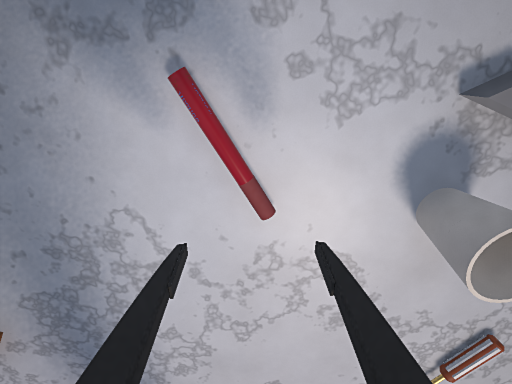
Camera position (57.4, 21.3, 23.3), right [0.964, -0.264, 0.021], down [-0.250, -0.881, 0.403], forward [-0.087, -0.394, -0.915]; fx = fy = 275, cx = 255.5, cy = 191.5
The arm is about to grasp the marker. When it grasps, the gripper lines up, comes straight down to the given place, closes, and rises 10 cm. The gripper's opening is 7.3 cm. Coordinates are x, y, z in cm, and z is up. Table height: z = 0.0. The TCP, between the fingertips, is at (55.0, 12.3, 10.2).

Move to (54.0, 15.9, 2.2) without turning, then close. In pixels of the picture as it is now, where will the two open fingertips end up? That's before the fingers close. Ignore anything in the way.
(180, 155) and (273, 154)

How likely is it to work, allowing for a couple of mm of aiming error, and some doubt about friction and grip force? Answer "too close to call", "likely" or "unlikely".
unlikely
